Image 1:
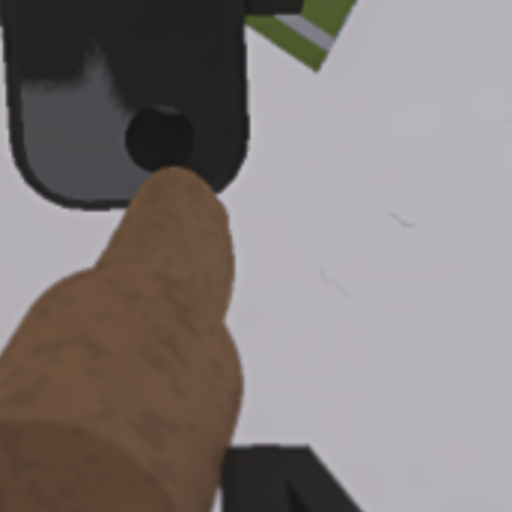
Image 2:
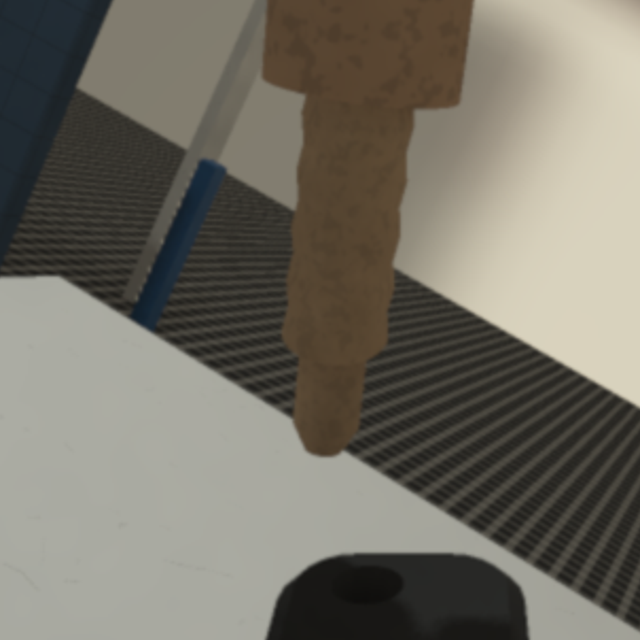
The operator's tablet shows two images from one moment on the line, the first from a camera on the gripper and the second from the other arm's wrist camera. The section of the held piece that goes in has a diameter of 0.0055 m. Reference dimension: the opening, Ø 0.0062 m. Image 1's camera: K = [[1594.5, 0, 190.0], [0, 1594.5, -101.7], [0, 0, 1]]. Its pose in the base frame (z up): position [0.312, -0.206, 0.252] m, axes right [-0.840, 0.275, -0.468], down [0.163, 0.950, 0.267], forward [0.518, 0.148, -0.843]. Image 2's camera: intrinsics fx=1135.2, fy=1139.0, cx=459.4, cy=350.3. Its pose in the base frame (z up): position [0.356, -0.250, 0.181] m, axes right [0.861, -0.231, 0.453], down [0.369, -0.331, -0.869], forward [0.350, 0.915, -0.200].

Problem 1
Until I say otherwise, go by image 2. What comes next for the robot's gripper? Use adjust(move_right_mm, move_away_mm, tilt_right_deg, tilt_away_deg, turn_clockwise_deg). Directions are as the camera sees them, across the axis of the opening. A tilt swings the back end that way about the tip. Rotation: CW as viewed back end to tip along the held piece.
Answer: adjust(3.3, -2.8, -8, 1, 0)
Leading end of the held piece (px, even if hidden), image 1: (200, 211)
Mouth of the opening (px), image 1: (160, 139)
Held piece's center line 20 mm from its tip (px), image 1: (154, 312)
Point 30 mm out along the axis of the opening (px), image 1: (142, 274)
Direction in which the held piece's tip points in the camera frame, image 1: [0.16, -0.15, 0.97]
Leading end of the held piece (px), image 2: (323, 448)
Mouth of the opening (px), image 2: (367, 584)
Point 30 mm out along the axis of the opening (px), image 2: (356, 241)
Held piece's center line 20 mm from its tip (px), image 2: (348, 217)
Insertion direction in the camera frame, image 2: [0.00, 0.94, 0.34]
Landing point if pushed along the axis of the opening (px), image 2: (328, 569)
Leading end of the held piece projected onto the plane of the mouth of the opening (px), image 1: (202, 165)
